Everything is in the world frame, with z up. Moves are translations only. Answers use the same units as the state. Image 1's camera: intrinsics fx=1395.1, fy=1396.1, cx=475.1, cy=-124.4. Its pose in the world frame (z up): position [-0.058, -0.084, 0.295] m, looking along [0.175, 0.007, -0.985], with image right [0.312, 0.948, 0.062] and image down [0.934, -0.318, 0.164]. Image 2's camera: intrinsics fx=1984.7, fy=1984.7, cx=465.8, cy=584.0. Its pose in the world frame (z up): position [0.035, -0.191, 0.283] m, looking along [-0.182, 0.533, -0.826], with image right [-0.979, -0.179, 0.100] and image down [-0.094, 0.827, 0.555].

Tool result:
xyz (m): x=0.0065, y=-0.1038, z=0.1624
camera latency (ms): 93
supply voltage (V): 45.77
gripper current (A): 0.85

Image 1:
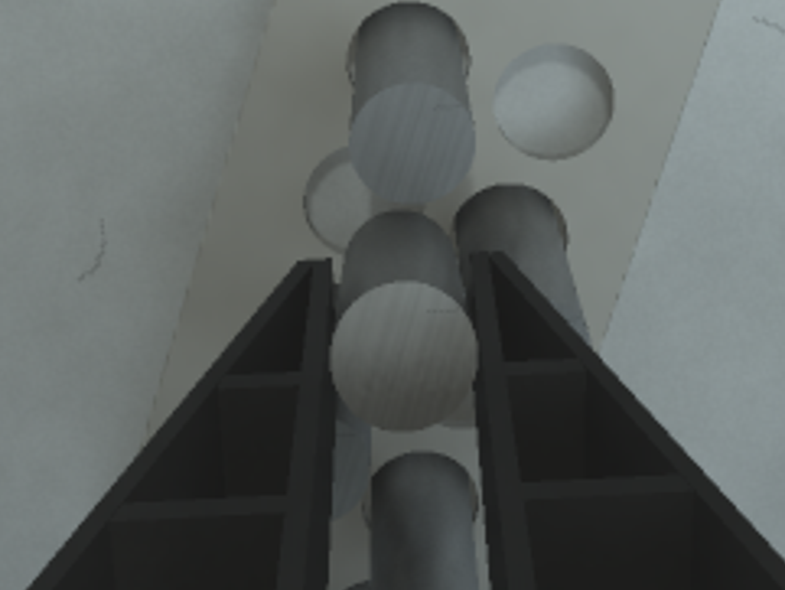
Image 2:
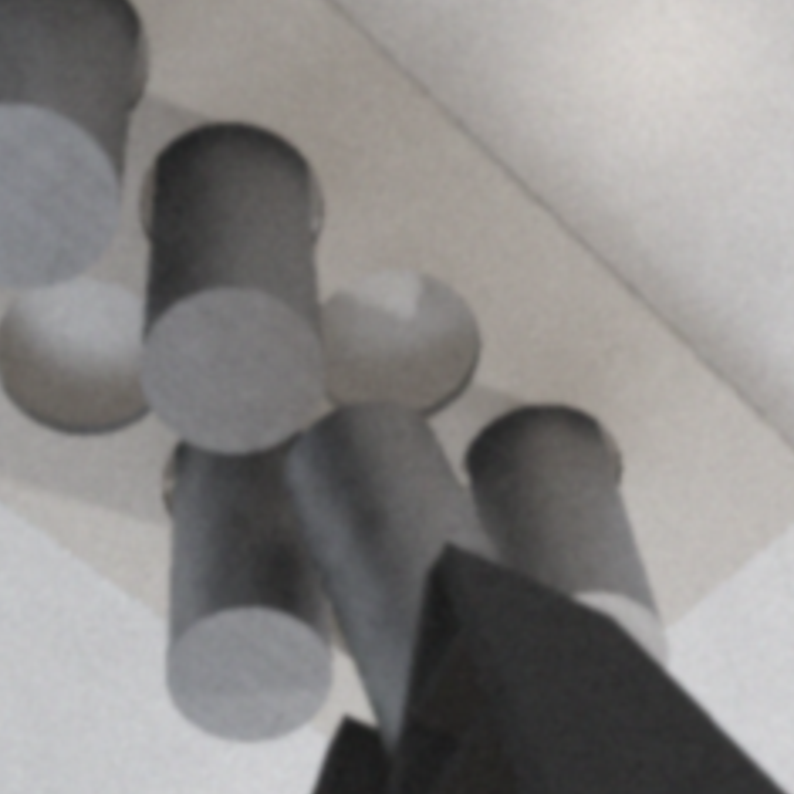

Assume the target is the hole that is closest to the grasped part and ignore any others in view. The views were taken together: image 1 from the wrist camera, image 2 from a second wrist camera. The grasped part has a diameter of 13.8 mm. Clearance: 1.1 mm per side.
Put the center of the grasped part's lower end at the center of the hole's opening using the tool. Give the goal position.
x=0.0032, y=-0.1075, z=0.1466
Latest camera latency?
93 ms
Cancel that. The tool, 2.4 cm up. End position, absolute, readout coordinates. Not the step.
x=0.0065, y=-0.1038, z=0.1864
